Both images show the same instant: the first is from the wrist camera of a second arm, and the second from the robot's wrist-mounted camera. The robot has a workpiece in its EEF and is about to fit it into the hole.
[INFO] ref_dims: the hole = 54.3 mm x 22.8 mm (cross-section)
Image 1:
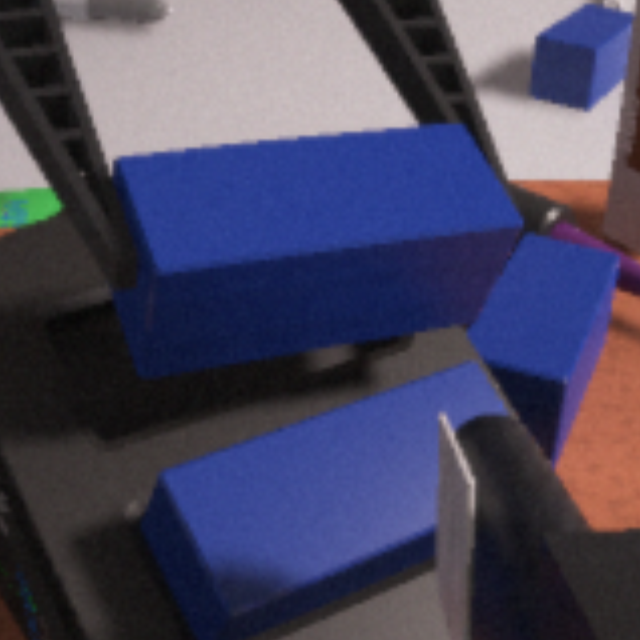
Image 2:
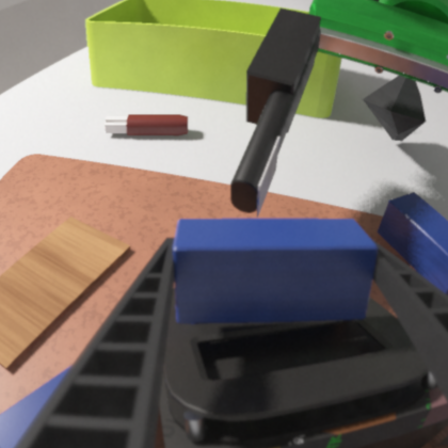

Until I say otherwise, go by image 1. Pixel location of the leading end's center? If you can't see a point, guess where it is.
(293, 295)
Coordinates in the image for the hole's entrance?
(230, 327)
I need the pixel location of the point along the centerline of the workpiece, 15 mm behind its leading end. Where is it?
(313, 225)
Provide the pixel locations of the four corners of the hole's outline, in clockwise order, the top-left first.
(41, 317), (340, 231), (406, 338), (100, 442)
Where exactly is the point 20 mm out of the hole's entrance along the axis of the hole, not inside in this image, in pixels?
(260, 253)
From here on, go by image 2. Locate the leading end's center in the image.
(269, 303)
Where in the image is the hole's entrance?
(291, 344)
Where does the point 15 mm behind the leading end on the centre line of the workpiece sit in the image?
(272, 256)
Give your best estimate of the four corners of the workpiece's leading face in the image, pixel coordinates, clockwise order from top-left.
(182, 287), (344, 284), (363, 319), (178, 323)
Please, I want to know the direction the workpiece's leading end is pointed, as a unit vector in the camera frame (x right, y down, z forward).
[0.00, 0.91, 0.42]
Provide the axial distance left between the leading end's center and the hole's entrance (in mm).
12.6 mm
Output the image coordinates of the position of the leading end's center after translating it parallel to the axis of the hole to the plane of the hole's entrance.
(269, 340)
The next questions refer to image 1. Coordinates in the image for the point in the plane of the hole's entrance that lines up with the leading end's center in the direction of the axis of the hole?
(273, 339)
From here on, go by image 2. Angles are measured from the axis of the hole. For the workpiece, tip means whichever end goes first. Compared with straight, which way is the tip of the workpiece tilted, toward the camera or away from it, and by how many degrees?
Away from the camera, 7°
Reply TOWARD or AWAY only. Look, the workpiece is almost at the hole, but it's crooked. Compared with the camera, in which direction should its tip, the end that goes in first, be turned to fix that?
TOWARD
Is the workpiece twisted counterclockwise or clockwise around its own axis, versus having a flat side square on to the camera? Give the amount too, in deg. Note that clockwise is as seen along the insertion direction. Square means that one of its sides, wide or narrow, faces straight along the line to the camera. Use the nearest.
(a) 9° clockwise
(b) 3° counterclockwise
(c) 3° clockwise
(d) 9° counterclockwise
d
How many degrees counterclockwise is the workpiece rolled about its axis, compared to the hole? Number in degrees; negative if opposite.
-10
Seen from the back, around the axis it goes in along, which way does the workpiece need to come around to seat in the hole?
Counterclockwise
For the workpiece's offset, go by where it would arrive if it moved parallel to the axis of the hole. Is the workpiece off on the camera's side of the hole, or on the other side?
the other side
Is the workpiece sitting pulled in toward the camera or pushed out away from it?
Pushed out away from the camera, 2.2 mm.
